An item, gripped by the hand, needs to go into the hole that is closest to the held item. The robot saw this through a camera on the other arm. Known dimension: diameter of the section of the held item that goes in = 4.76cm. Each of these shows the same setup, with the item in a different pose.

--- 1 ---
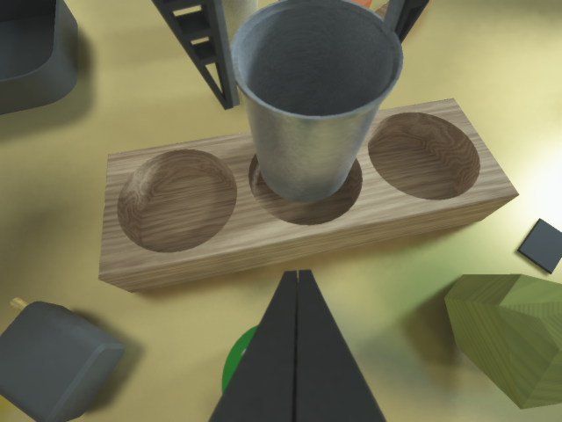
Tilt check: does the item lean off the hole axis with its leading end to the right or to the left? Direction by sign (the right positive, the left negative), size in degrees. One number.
0
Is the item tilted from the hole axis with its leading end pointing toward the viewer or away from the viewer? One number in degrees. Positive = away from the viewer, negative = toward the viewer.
4

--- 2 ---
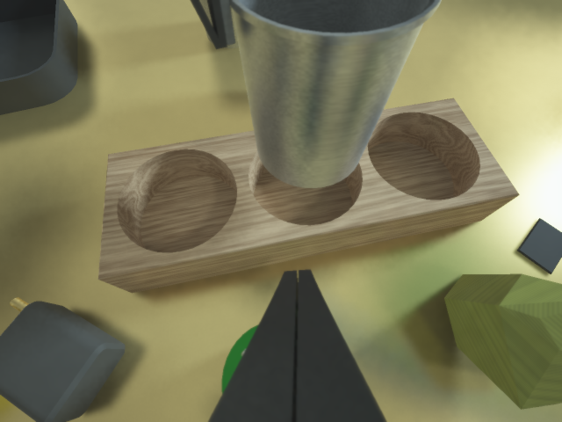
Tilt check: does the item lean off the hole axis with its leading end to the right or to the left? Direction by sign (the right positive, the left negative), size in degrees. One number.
0
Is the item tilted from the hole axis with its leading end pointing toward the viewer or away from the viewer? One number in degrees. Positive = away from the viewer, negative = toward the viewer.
0

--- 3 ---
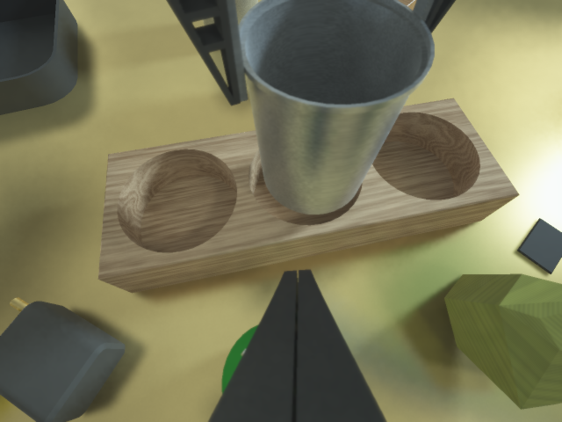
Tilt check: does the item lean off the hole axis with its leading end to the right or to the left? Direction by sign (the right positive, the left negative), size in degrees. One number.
0
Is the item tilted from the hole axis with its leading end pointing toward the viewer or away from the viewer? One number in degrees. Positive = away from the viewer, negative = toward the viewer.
0

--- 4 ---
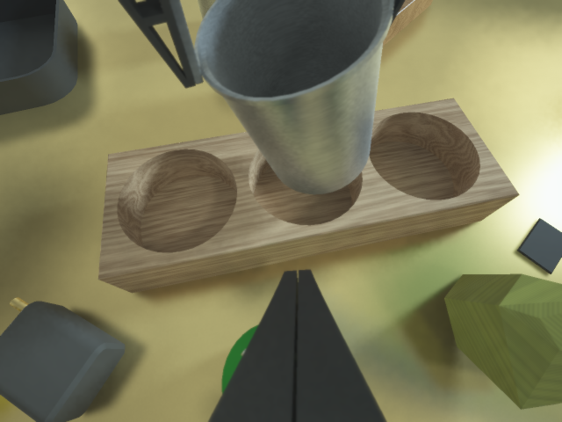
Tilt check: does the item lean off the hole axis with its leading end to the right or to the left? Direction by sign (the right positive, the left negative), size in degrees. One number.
13
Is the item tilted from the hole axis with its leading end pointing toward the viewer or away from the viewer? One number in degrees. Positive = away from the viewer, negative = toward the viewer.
8

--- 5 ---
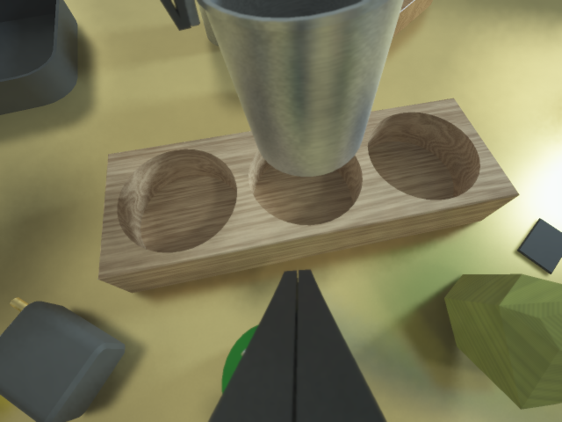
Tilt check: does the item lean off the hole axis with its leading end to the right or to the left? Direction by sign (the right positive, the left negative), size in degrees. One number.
6
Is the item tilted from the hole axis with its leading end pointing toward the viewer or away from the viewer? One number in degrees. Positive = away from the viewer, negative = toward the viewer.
4

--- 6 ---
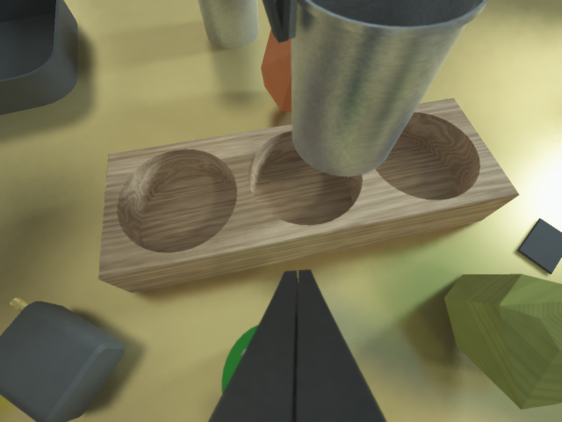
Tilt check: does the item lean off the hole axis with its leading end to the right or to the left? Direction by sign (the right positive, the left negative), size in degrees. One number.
0
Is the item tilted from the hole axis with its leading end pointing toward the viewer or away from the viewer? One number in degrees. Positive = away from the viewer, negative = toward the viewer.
0

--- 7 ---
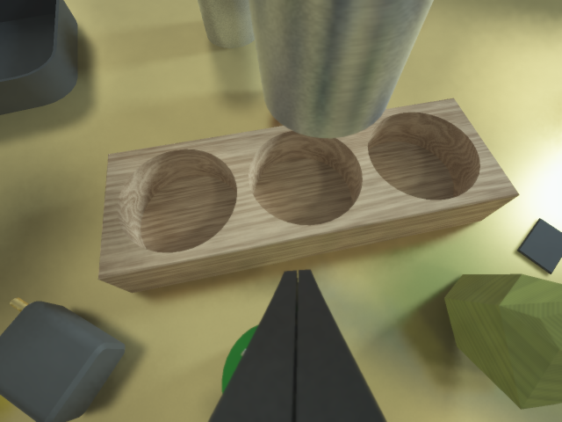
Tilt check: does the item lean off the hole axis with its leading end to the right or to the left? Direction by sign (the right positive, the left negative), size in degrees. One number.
2
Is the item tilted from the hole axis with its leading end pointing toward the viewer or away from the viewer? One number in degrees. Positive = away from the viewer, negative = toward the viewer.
1

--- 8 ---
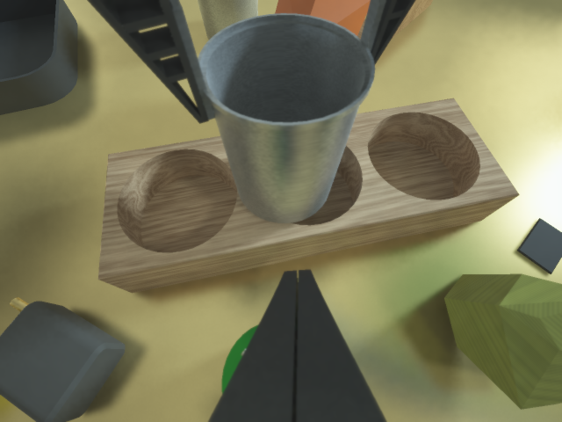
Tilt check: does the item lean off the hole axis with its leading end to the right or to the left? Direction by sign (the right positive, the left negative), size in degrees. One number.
0
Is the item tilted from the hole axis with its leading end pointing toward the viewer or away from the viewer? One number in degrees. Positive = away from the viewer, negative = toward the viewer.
-2
